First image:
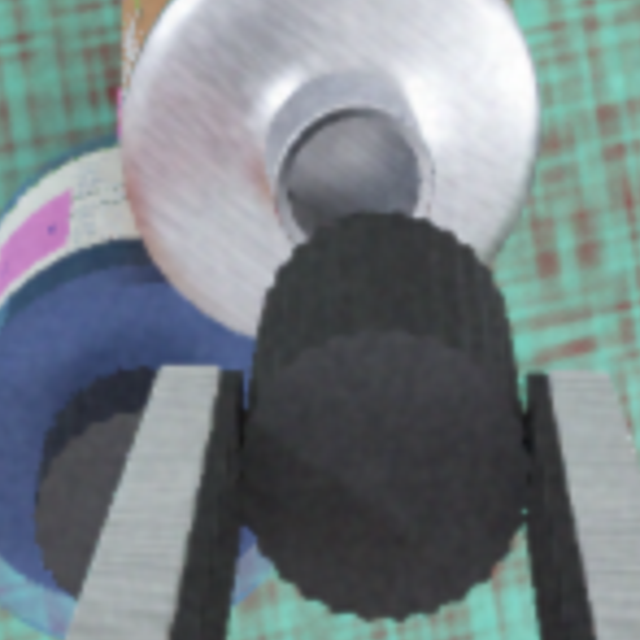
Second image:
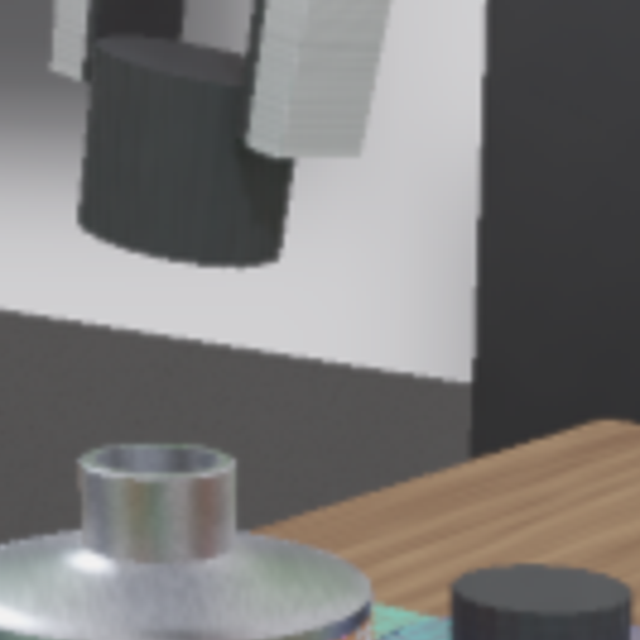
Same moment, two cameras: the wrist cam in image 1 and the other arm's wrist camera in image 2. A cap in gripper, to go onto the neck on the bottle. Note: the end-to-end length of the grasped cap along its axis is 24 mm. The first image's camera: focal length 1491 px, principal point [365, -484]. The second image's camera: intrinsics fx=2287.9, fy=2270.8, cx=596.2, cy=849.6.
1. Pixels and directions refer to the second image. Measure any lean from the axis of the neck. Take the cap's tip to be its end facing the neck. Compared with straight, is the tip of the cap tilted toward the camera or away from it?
The tip is tilted 6° away from the camera.

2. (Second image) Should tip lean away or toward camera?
toward

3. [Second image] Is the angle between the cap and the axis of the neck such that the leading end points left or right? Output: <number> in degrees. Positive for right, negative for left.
-8

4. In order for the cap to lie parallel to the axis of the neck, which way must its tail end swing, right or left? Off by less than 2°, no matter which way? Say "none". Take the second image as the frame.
Left

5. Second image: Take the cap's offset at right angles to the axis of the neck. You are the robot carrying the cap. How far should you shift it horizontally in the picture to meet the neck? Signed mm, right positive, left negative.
-4 mm

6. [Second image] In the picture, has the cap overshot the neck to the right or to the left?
It has overshot to the right.

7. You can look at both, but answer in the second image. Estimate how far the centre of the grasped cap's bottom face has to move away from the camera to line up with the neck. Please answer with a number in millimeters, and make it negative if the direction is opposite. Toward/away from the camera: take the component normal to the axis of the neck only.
-1

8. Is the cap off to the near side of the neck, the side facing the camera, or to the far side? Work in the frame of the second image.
far
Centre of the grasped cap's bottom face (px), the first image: [384, 336]
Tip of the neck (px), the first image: [354, 186]
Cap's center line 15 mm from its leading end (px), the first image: [383, 416]
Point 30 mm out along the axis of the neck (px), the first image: [393, 296]
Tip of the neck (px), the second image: [157, 459]
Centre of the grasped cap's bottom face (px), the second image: [179, 238]
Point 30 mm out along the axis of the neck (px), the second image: [154, 249]
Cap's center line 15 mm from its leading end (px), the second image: [193, 131]
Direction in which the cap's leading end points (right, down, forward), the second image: [-0.20, 0.87, 0.44]
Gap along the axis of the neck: 31 mm
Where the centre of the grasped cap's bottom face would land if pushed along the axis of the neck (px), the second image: [183, 457]
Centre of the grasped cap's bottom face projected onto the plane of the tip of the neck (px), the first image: [345, 214]
